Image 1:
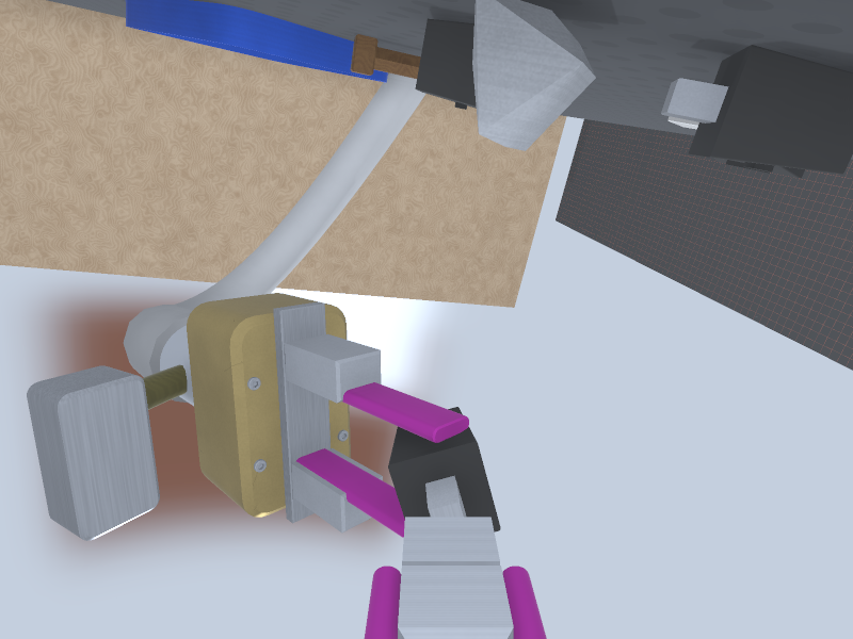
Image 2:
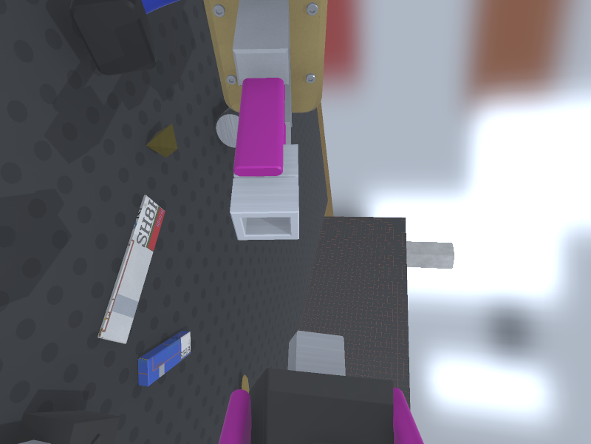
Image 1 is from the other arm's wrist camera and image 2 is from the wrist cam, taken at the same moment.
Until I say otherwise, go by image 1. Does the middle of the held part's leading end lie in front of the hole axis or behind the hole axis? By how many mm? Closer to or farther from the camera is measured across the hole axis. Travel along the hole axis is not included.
behind, 15 mm

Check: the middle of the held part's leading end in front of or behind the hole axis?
behind

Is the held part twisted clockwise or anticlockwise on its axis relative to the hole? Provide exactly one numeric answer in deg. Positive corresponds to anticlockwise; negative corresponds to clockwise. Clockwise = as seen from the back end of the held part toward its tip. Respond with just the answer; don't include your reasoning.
-15.2

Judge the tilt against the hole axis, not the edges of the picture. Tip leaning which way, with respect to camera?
Away from the camera.

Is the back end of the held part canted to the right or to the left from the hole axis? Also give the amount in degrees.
left, 3.0 degrees

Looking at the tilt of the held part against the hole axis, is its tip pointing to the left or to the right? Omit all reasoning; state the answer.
right

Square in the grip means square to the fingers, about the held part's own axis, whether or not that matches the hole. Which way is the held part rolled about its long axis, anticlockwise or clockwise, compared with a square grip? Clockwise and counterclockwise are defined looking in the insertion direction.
clockwise

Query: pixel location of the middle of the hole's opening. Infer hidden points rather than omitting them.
(447, 563)

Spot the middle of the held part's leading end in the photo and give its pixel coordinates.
(449, 525)

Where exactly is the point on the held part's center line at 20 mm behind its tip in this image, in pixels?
(443, 484)

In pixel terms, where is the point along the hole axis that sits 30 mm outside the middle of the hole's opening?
(443, 485)

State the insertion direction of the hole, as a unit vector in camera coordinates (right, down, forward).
[0.00, 0.21, -0.98]

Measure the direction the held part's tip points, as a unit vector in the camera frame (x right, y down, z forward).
[0.06, 0.25, -0.97]

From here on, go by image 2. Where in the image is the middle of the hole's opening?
(266, 227)

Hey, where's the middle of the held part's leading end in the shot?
(315, 338)

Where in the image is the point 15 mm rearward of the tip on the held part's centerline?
(315, 397)

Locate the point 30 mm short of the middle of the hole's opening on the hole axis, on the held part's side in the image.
(262, 319)

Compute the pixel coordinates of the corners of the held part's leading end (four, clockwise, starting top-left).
(297, 330), (342, 335), (332, 345), (290, 340)

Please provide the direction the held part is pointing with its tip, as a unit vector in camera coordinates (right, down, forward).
[0.03, -0.81, 0.59]

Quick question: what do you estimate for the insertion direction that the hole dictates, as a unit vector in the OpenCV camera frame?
[-0.01, -0.84, 0.54]

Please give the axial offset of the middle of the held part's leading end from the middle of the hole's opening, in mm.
35 mm

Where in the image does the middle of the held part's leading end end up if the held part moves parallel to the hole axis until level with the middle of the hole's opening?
(311, 230)

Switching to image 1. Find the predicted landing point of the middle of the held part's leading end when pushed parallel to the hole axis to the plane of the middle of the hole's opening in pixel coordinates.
(457, 625)

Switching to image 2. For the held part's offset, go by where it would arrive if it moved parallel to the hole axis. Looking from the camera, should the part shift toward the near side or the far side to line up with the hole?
Near side

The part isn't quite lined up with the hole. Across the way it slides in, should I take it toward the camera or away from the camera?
toward
